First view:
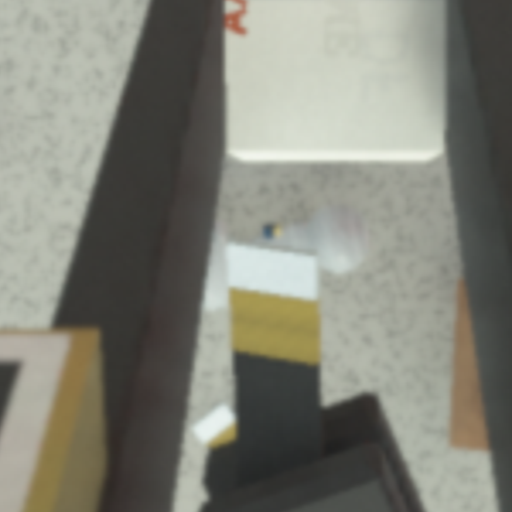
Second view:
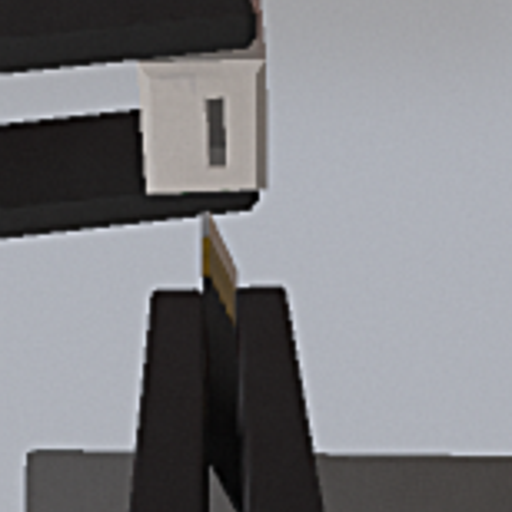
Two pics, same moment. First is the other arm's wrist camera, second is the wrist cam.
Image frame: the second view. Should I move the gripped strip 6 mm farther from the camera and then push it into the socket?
Not yet. That move goes the wrong way. Roll the gripped strip 19° clockwise, as seen from its rear end. Move the gripped strip 6 mm closer to the camera. Then push it straight in.
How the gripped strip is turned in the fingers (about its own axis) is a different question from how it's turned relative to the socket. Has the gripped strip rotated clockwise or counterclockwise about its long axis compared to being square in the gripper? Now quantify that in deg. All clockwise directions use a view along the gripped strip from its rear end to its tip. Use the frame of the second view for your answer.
19° counterclockwise
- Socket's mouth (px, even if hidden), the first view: [335, 125]
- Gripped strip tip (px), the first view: [272, 247]
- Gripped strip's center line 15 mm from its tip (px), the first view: [277, 406]
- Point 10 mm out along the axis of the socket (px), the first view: [335, 233]
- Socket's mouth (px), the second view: [217, 134]
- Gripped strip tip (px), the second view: [219, 241]
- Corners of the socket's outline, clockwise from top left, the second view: [207, 100], [224, 99], [226, 168], [210, 168]
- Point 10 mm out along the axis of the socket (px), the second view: [219, 192]
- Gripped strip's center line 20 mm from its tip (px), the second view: [222, 379]
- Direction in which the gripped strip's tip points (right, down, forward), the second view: [0.02, -0.57, 0.82]
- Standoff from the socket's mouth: 11 mm
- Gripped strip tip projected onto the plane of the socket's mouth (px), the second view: [217, 175]
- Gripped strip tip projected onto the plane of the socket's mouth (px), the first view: [271, 126]
